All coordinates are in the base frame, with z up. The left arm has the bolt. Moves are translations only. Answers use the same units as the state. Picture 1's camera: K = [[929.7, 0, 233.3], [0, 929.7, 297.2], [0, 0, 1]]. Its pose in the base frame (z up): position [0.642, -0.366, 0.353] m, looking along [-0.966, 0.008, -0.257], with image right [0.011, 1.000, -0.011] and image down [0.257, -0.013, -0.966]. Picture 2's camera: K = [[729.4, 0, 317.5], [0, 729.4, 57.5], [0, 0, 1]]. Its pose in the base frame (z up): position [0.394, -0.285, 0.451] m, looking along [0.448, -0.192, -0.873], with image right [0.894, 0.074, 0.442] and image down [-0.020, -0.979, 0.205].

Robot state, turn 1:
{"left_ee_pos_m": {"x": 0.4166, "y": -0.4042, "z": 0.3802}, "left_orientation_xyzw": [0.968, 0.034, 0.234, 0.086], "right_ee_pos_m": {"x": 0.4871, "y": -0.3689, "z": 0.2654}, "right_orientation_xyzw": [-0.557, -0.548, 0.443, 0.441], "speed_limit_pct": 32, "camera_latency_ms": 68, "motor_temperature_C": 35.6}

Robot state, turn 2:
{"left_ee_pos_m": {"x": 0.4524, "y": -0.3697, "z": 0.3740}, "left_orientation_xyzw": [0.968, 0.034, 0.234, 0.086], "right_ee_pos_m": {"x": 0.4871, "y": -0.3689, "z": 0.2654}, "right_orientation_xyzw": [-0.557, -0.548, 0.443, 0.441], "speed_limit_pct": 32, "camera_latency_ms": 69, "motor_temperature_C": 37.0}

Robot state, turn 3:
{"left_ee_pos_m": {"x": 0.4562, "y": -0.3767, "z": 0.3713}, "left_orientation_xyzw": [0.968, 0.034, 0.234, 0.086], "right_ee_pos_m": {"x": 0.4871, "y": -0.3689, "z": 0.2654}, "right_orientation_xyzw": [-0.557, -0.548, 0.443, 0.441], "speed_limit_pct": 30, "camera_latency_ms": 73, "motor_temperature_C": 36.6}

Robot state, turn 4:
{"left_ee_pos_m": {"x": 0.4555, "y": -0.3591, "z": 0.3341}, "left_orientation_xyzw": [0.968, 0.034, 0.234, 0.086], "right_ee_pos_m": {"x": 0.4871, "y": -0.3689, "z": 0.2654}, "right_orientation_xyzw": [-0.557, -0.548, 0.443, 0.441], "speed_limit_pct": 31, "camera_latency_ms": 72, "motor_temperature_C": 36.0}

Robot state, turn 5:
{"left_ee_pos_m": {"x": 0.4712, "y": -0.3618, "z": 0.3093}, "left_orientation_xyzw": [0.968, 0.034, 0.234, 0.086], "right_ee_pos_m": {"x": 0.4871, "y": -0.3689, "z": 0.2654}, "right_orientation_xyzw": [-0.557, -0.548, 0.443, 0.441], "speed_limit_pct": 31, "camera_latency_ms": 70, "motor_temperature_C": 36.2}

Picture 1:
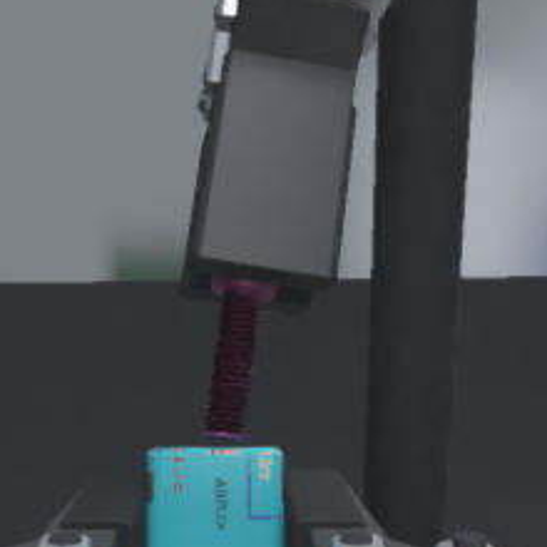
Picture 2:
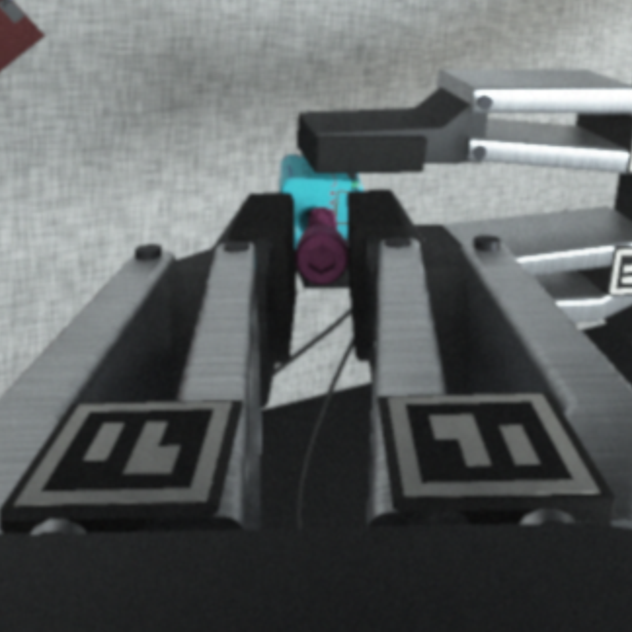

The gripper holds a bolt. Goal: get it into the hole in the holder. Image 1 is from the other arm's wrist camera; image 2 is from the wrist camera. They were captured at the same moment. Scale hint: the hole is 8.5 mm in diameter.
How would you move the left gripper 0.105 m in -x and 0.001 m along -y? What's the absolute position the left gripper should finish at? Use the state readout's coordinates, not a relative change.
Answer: {"x": 0.3662, "y": -0.3628, "z": 0.3093}
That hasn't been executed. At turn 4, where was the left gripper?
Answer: {"x": 0.4555, "y": -0.3591, "z": 0.3341}
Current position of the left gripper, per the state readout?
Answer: {"x": 0.4712, "y": -0.3618, "z": 0.3093}
